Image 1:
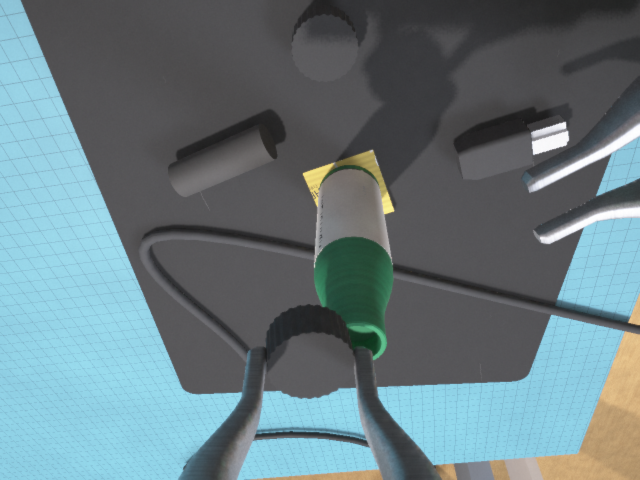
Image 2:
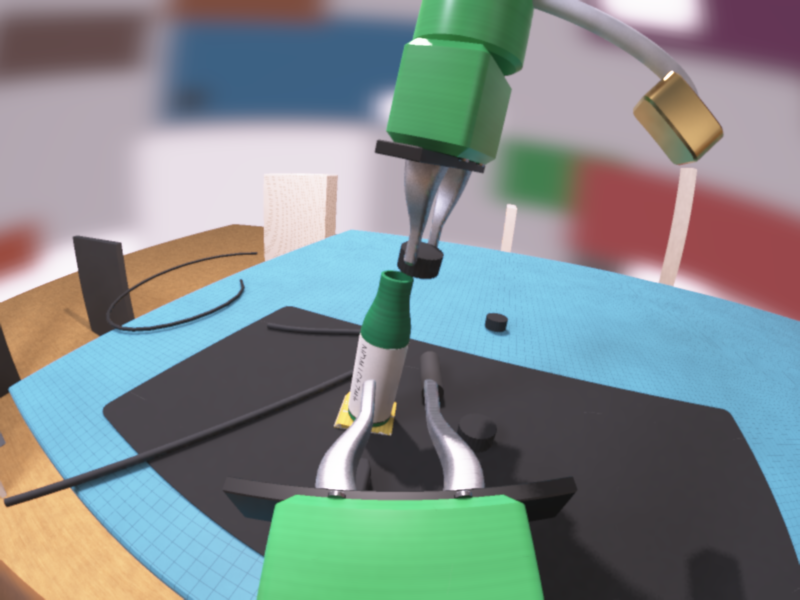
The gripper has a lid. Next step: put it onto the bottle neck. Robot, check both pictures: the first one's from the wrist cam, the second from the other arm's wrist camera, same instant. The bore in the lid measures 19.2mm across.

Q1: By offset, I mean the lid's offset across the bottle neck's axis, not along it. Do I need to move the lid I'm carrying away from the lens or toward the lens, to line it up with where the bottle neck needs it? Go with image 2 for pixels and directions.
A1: I need to move it toward the lens.
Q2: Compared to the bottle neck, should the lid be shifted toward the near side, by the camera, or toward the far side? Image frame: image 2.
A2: Toward the near side, 12.4 mm.
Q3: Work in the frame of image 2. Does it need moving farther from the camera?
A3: No.
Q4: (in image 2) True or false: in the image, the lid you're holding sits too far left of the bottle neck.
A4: False
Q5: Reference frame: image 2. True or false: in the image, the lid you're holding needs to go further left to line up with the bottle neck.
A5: True
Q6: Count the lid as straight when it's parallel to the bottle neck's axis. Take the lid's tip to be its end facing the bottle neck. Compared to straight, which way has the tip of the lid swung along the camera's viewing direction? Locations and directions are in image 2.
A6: Away from the camera
